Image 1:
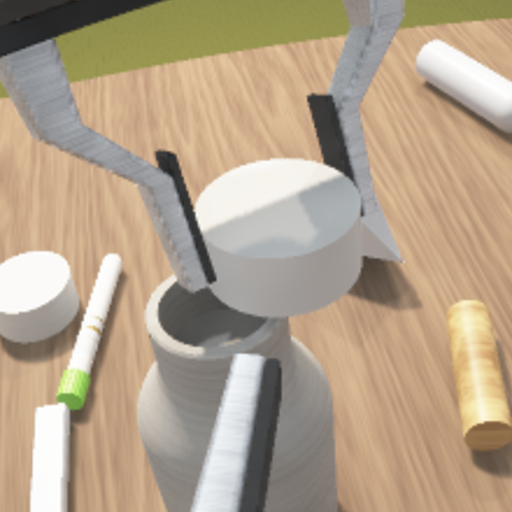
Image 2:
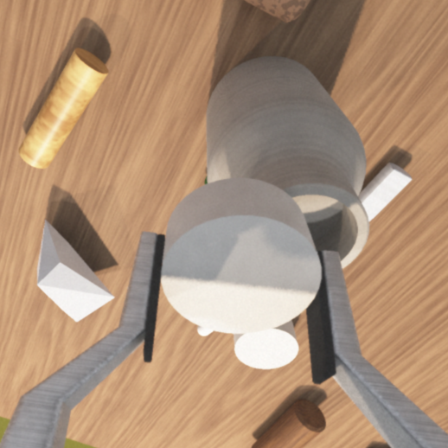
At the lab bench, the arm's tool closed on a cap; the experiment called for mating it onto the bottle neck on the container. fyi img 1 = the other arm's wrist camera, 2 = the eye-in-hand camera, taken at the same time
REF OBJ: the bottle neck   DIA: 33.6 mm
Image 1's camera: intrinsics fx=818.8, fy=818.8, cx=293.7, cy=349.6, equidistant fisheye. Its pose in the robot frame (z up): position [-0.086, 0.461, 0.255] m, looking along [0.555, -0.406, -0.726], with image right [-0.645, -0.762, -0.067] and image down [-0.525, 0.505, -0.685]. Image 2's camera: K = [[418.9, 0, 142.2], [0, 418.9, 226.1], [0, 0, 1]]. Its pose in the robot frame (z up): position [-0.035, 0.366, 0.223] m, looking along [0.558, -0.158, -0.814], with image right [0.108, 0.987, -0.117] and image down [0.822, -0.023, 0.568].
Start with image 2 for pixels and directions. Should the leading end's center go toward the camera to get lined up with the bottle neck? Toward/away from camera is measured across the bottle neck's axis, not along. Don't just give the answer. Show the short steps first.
Image 2: leading end at [234, 237], bottle neck at [304, 237]
Image 1: leading end at [283, 263], bottle neck at [215, 304]
Let g be the gap along the axis, d the offset away from image 2's camera, and s the offset to the right in image 2
s ≈ -18.1 mm
In image 2 it looks -5.2 mm out along the axis: 0.62 g + 0.78 d + 0.09 s = -5.2
In image 1 it looks 17.8 mm across the axis (right is positive): -0.67 d - 0.74 s = 17.8
Solving: g = 2.5 mm, d = -6.6 mm
So: No
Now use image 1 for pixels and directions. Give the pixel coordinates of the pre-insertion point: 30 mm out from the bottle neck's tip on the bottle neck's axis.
[196, 201]
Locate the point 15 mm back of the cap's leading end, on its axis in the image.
[278, 213]
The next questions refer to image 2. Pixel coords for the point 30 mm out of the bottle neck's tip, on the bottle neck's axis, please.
[331, 318]
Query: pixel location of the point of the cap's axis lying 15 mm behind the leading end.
[238, 273]
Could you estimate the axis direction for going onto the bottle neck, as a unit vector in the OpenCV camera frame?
[0.12, -0.57, 0.81]
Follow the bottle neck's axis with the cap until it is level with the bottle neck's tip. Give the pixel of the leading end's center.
[233, 232]
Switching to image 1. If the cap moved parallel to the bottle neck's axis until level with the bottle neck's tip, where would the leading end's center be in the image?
[283, 271]
